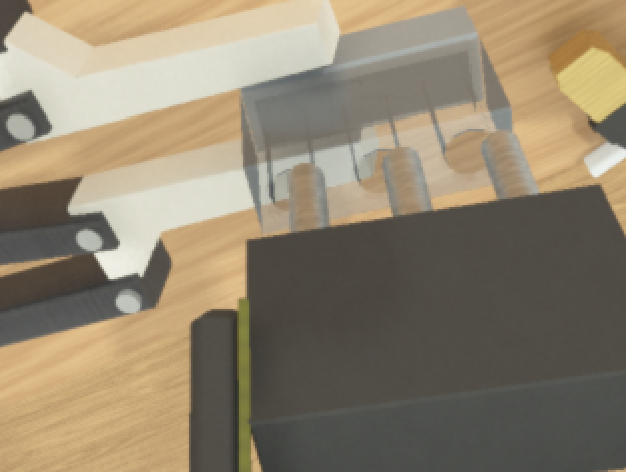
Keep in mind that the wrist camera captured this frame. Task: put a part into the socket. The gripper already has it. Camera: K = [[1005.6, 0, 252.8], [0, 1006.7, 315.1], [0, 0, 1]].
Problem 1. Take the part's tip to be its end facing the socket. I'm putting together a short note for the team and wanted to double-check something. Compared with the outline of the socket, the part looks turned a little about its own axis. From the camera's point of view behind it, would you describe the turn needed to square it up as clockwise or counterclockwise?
Counterclockwise
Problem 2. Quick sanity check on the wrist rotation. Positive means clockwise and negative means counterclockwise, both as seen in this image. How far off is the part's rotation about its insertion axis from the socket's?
3°
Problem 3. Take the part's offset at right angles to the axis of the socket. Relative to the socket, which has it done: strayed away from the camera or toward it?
toward
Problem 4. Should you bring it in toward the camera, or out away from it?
Out away from it
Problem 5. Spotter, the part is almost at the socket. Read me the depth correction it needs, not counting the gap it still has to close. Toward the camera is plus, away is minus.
-6 mm
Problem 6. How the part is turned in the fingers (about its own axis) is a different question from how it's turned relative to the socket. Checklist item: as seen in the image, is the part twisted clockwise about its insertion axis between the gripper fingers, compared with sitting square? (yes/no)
No
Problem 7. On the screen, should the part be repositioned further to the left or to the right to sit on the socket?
It should be repositioned further to the left.
